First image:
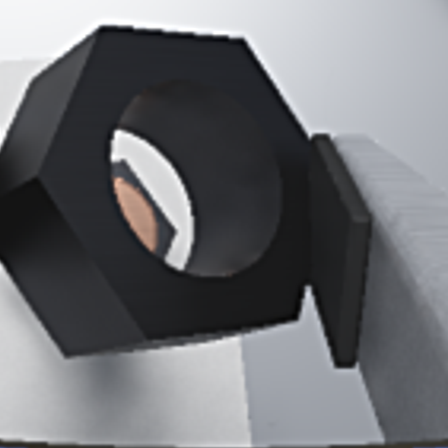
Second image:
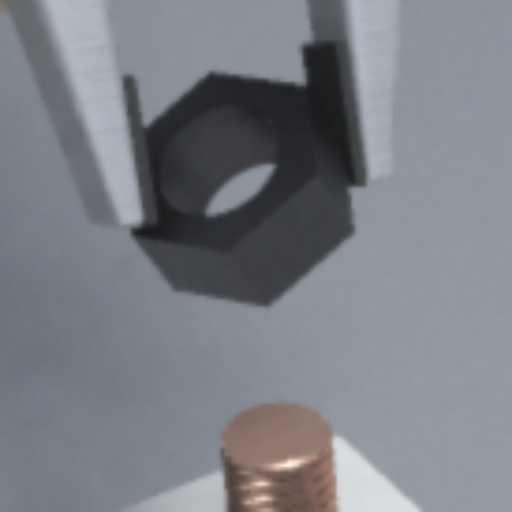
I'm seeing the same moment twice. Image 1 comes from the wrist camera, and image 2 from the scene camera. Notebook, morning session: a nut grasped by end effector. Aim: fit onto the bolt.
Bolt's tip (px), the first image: (98, 233)
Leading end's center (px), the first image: (117, 214)
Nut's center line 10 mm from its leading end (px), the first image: (164, 193)
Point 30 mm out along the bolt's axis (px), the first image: (110, 226)
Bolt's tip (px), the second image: (275, 432)
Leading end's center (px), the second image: (259, 217)
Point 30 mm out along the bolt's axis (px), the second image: (263, 288)
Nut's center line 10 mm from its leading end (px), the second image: (235, 184)
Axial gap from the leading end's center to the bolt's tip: 44 mm
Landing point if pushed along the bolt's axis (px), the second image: (278, 435)
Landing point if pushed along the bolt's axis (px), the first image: (97, 228)
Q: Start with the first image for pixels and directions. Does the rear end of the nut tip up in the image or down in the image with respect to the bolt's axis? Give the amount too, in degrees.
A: 11° up
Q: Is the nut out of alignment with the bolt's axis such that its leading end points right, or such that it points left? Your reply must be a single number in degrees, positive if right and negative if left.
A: -26
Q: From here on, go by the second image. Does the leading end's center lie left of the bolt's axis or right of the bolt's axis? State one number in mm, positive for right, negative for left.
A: 0
